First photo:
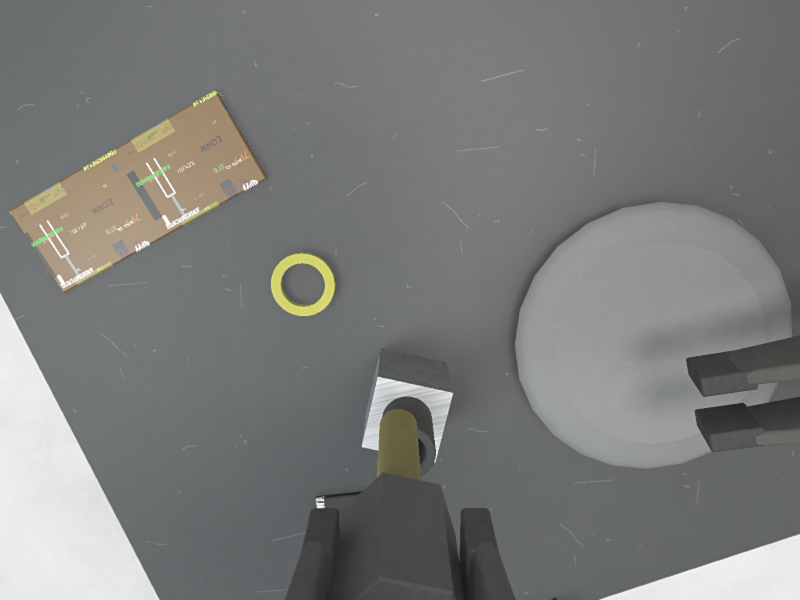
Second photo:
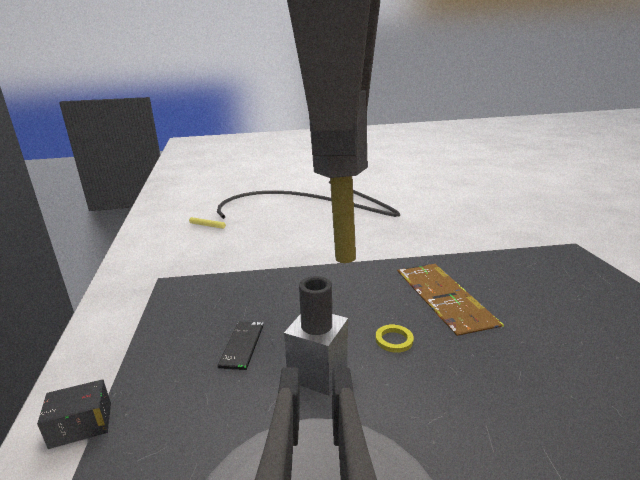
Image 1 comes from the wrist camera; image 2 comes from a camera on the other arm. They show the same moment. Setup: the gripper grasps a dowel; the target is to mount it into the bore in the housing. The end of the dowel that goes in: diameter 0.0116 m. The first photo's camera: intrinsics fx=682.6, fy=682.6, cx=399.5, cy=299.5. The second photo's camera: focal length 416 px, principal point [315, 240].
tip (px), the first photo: [398, 426]
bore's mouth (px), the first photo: [407, 453]
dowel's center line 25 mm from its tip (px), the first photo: [398, 467]
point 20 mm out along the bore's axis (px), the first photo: [408, 481]
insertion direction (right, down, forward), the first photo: [0.00, -0.22, 0.98]
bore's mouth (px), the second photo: [315, 284]
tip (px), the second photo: [345, 258]
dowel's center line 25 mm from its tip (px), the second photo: [343, 216]
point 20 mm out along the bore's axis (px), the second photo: [314, 253]
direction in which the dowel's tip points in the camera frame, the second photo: [0.08, 0.90, 0.42]
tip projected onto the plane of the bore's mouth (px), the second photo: [345, 284]
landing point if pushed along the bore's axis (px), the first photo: [398, 406]
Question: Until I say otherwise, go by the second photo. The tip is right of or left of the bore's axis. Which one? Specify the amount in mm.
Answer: 17.2 mm right
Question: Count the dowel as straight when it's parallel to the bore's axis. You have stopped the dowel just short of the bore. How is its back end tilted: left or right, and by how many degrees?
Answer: Left, 3.2°
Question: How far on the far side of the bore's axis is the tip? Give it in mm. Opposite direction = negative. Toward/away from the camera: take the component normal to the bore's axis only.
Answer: -0.5
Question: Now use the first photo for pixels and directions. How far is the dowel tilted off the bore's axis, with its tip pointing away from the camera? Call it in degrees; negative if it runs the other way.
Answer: -3.1
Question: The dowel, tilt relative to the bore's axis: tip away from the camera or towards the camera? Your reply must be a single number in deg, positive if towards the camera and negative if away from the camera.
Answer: +3.1
